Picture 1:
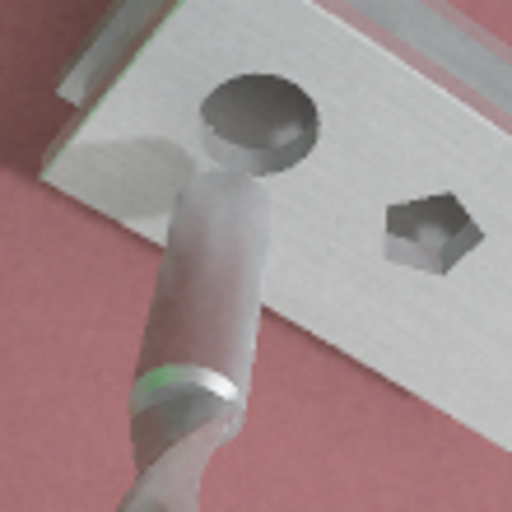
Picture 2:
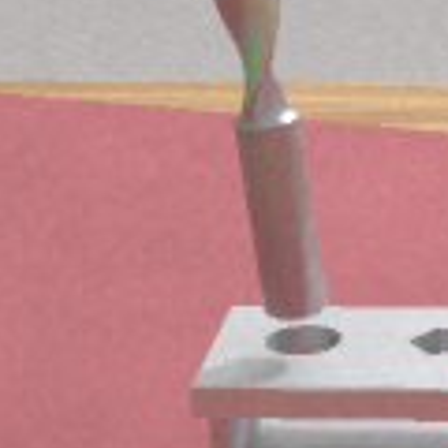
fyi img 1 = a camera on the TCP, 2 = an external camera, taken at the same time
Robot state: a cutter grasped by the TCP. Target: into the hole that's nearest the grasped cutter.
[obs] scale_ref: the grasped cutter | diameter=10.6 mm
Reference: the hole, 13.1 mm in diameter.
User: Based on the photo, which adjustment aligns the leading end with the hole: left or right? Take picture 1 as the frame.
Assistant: right
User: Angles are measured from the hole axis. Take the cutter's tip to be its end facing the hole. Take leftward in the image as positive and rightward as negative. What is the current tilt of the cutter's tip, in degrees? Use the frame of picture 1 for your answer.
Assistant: -5°
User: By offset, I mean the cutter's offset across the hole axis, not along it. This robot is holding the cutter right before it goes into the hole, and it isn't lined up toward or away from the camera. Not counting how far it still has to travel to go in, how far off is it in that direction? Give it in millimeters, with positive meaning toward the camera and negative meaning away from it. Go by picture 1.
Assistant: -6 mm
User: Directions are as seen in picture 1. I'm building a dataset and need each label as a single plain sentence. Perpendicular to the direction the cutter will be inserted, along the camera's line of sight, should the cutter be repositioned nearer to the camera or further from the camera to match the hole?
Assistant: It should be repositioned nearer to the camera.
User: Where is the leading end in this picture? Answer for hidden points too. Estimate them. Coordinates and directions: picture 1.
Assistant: (225, 206)
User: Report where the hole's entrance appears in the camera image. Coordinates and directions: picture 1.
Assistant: (258, 125)
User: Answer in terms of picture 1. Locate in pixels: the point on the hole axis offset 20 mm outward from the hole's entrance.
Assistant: (257, 229)
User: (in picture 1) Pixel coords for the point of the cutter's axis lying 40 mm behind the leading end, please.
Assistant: (177, 454)
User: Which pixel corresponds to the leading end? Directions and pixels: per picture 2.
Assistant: (296, 311)
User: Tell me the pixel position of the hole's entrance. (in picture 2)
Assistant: (303, 340)
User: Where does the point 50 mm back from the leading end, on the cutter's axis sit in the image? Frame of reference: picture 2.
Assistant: (250, 20)
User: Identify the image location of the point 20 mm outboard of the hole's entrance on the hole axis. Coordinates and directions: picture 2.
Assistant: (295, 227)
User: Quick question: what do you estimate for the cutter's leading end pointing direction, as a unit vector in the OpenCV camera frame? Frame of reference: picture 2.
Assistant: [0.15, 0.91, 0.38]
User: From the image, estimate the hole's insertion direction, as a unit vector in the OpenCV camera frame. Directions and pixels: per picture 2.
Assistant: [0.07, 0.93, 0.36]
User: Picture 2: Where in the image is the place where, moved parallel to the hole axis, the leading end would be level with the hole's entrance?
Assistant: (299, 355)
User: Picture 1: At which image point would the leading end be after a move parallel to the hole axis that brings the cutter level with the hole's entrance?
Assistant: (226, 167)
